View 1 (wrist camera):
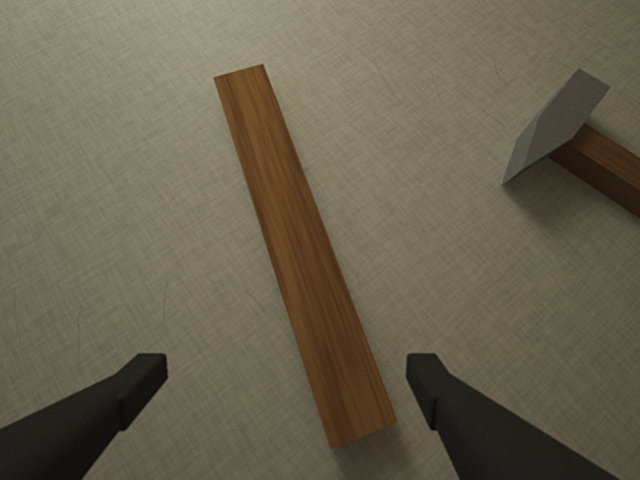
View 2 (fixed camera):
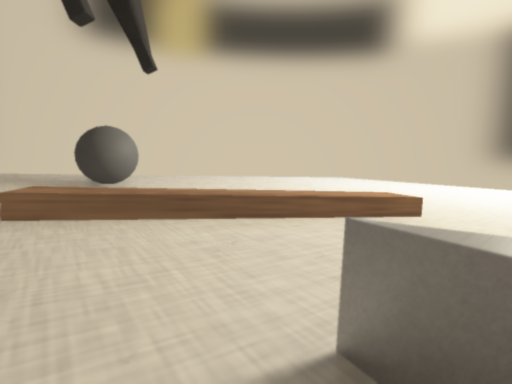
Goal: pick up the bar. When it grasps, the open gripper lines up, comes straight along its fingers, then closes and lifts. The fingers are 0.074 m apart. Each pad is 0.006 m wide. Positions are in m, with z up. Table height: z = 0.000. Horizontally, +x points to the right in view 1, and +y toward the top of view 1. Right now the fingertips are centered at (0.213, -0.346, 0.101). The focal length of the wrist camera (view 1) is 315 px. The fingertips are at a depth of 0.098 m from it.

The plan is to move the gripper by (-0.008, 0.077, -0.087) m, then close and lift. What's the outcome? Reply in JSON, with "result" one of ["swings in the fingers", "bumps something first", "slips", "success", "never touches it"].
{"result": "slips"}
